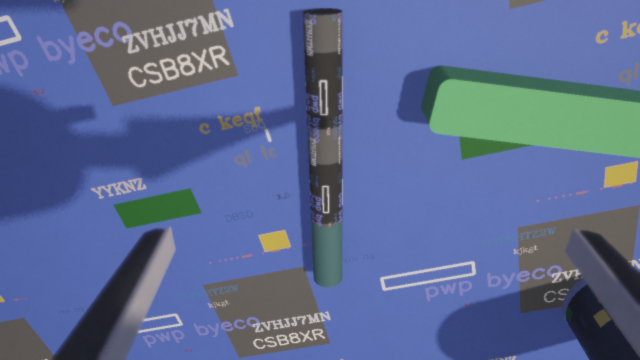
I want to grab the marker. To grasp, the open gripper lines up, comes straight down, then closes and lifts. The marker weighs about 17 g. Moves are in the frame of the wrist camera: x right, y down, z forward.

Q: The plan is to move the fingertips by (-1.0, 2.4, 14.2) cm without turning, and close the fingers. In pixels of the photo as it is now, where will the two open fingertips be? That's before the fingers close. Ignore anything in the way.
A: (240, 248) and (404, 249)

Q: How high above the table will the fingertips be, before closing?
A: 0.7 cm

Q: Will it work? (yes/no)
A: yes

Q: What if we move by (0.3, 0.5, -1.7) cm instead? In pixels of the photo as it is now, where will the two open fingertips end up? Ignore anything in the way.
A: (162, 277) and (636, 280)

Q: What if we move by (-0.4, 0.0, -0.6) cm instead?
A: (146, 241) and (565, 243)

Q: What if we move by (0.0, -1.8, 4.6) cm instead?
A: (219, 164) and (489, 165)

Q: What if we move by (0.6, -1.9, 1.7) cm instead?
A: (215, 156) and (553, 157)

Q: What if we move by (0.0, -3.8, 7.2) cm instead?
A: (233, 113) and (465, 113)

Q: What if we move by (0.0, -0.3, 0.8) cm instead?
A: (183, 219) and (550, 221)
